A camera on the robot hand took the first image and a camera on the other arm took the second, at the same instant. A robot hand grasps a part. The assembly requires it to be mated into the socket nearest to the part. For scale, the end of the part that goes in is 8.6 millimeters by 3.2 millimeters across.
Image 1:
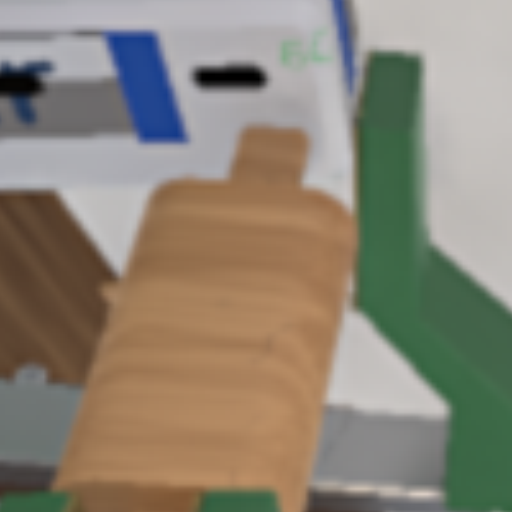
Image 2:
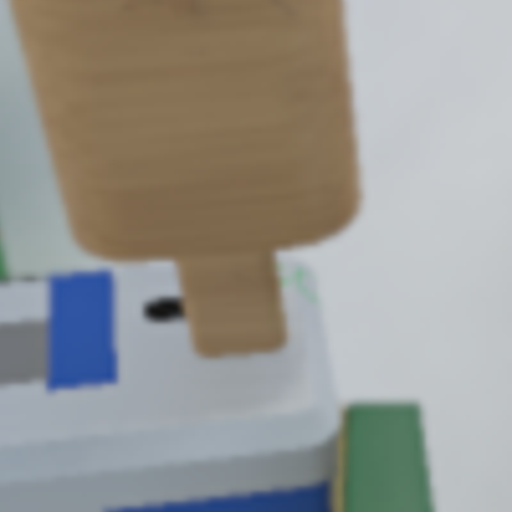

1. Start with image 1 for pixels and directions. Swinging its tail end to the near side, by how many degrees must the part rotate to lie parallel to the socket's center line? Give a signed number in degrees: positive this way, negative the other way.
1

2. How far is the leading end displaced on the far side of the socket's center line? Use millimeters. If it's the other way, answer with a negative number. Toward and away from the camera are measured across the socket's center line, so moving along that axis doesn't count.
6

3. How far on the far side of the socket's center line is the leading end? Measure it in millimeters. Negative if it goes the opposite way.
6

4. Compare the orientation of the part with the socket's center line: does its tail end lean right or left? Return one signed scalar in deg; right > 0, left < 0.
-3
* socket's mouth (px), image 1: (229, 77)
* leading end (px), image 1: (276, 136)
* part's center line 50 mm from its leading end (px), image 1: (189, 466)
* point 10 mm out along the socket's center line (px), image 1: (217, 134)
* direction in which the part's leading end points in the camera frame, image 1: [0.06, -0.80, 0.60]
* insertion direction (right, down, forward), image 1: [0.01, -0.80, 0.60]
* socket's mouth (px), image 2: (190, 306)
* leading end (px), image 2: (241, 343)
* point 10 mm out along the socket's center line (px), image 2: (179, 220)
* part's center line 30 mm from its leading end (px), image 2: (188, 48)
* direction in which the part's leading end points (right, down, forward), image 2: [0.05, 0.71, 0.71]
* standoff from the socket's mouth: 1 mm
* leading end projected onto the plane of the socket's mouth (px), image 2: (242, 356)
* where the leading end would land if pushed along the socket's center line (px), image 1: (277, 128)
